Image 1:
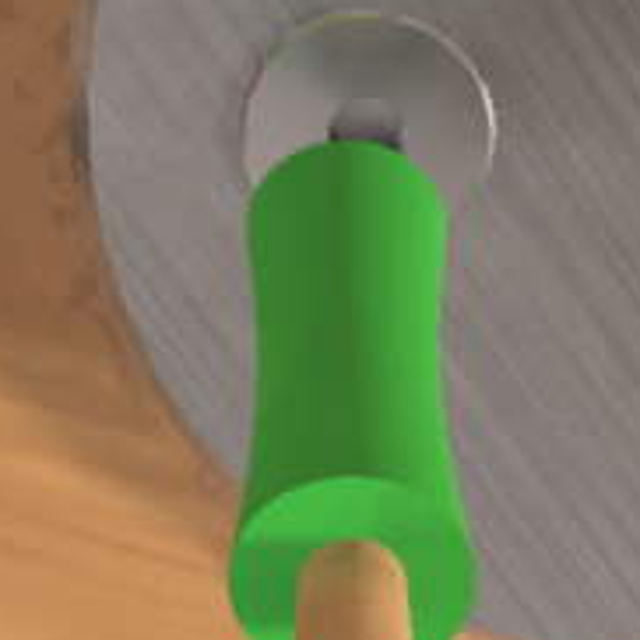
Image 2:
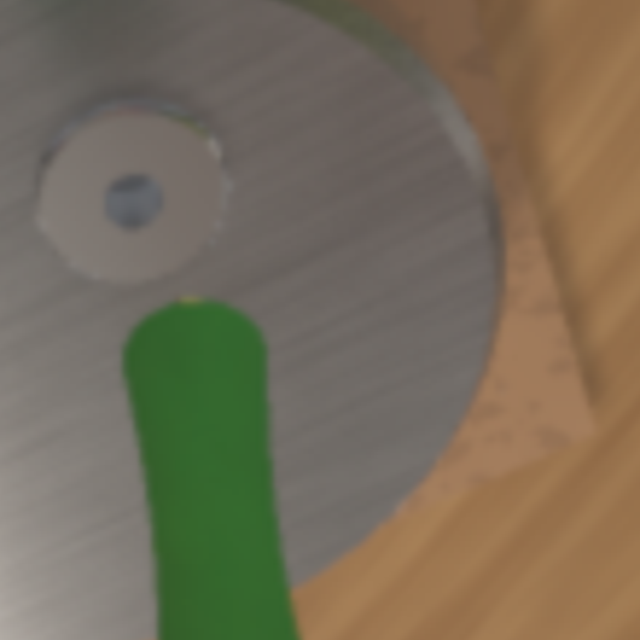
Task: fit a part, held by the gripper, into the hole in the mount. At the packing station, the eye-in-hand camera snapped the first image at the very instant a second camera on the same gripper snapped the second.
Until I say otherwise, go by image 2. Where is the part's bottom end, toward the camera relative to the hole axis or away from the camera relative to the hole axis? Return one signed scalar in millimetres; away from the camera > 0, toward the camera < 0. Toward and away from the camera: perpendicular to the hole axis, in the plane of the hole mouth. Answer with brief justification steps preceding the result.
Image 2: tip at (189,318), hole at (133,202)
Image 1: tip at (345,195), hole at (367,136)
Let g be the gap along the axis, d the offset away from image 2's camera, and s the offset to the right in image 2
s ≈ 2.5 mm
In image 2 it looks 10.9 mm out along the axis: 0.62 g + 0.79 d - 0.01 s = 10.9
In image 1 it looks -1.5 mm across the axis (right is positive): 0.93 d - 0.37 s = -1.5
Solving: g = 18.4 mm, d = -0.6 mm
Answer: -0.6
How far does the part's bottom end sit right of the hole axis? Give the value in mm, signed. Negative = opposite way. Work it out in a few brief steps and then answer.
Tip at (189,318), hole at (133,202)
Gap along the axis ≈ 18.5 mm
Pushed straight in, it lands at (155,189)
Its miss has a component of 24.4 px right
Scale that way ≈ 9.89 px/mm
Offset = 24.4 / 9.89 = 2.5 mm
Answer: 2.5
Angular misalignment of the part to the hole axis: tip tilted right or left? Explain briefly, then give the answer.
Tip at (189,318)
30 mm back along its center line: (218,562)
If it were straight, that would be at (252,557)
The difference has a component of 33.7 px left
At about 11.29 px/mm, that's 33.7 / 11.29 = 3.0 mm
Its back end leans asin(3.0 / 30) = 6° that way, so its tip points right
Answer: right
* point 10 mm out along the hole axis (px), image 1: (366,181)
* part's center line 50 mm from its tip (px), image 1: (352,599)
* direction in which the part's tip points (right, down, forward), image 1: [-0.01, -0.52, 0.86]
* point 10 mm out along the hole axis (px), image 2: (151,270)
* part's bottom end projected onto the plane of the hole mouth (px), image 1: (348,110)
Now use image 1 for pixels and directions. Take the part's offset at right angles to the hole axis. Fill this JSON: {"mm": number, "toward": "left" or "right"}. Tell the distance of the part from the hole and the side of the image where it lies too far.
{"mm": 1.5, "toward": "left"}
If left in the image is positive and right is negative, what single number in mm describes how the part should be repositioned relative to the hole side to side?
-1.5 mm
